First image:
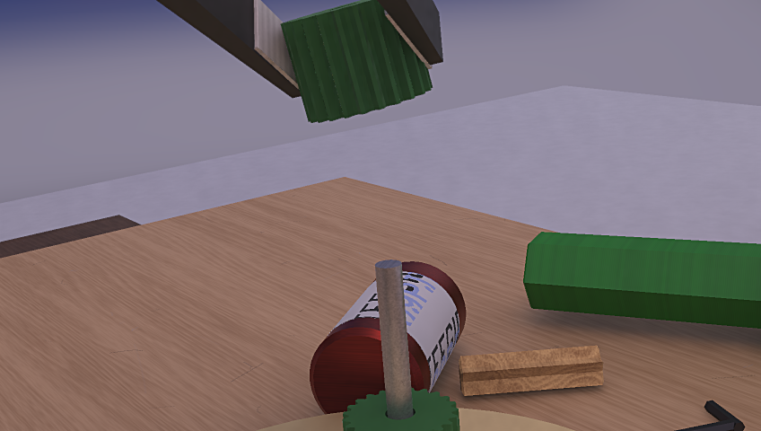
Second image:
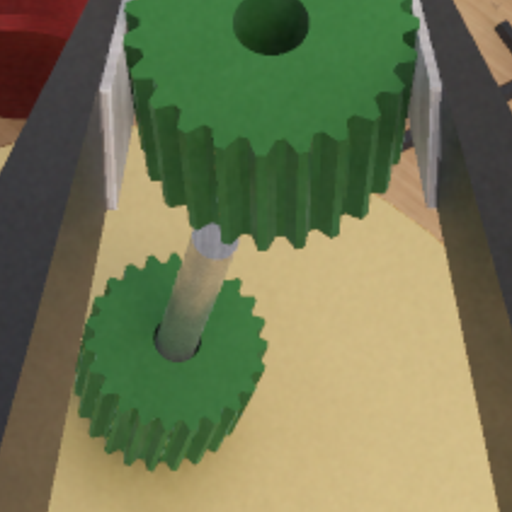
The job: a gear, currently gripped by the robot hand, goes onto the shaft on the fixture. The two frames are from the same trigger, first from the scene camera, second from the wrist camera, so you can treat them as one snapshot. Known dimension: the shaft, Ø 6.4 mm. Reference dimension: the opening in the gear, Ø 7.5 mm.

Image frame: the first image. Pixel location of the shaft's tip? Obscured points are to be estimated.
(388, 263)
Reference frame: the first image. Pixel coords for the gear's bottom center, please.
(370, 104)
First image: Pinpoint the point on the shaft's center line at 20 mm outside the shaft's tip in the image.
(381, 182)
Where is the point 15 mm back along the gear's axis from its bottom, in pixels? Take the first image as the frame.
(352, 38)
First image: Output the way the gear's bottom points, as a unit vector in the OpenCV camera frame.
[0.26, 0.94, 0.22]
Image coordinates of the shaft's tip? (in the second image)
(215, 237)
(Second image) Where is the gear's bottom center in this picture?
(271, 129)
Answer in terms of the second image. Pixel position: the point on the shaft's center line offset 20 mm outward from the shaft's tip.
(240, 170)
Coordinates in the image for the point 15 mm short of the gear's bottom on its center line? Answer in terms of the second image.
(271, 60)
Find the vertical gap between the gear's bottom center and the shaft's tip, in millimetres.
39
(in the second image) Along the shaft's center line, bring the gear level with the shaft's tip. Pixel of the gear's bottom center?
(216, 268)
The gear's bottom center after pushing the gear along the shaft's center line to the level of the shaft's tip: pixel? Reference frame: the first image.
(383, 269)
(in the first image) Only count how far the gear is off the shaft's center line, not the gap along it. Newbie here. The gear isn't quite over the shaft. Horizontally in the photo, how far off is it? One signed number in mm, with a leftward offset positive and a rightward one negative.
+1 mm
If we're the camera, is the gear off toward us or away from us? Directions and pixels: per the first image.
toward us
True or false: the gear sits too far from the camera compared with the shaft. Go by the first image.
False
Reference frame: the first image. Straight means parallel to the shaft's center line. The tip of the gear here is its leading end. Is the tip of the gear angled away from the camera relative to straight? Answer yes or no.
no
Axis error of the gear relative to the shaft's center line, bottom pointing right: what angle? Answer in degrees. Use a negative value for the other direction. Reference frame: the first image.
10.5
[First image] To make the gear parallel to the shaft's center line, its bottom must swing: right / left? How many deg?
10.5° left
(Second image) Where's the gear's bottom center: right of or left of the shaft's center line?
Right
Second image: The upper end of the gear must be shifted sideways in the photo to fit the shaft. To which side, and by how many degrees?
Right, 10.0°
